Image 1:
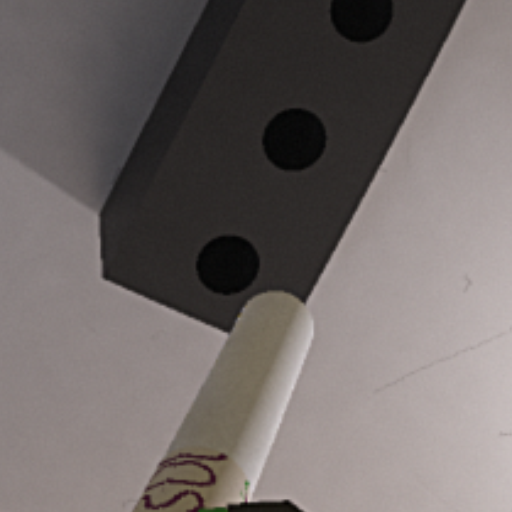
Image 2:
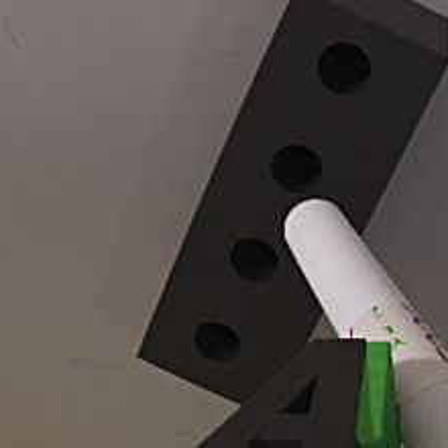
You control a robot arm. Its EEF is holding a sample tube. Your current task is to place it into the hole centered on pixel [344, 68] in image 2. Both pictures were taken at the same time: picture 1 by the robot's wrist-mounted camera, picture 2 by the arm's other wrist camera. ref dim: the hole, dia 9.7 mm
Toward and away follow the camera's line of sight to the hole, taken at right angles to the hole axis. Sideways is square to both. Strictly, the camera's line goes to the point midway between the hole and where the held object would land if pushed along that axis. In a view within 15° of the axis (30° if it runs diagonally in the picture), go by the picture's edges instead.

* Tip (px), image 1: (278, 322)
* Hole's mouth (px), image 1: (228, 265)
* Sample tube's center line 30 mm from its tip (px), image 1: (213, 462)
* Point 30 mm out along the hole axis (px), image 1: (257, 344)
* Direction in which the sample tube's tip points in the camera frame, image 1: [0.25, -0.16, 0.96]
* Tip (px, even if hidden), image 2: (313, 226)
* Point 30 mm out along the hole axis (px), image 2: (322, 123)
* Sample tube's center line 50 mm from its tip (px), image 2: (438, 414)
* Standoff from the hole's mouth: 45.5 mm
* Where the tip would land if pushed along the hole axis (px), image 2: (347, 119)
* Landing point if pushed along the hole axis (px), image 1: (227, 205)
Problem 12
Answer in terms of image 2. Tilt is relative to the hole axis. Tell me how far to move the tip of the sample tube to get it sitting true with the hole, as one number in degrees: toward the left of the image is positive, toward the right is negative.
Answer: -18°
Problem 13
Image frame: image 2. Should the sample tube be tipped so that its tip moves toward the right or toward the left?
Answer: Its tip should move toward the right.
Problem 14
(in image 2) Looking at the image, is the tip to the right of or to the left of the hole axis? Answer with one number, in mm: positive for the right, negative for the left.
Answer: 3.5
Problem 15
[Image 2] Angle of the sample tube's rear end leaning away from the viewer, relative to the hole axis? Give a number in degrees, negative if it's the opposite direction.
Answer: -11
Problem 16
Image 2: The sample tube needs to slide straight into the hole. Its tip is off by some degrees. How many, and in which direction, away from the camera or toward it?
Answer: 11 degrees, away from the camera.
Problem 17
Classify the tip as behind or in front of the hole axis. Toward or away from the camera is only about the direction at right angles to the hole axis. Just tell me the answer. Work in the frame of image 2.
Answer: Behind
